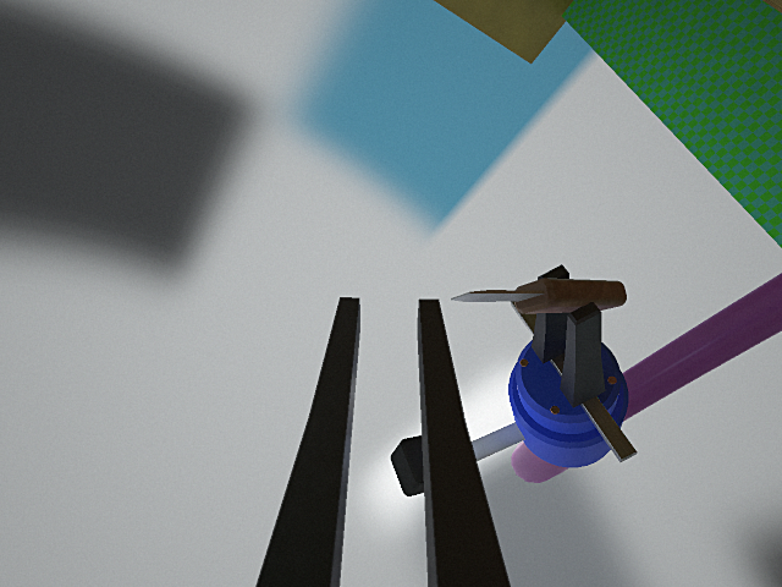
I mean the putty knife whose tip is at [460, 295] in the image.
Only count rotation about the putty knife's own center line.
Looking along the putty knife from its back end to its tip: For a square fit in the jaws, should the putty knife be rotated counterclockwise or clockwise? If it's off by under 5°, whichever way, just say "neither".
clockwise
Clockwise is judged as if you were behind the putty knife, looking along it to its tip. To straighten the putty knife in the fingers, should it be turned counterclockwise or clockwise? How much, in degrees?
clockwise, 30°
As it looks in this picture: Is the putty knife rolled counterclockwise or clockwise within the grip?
clockwise
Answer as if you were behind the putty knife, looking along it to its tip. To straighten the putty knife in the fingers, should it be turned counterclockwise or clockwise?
clockwise
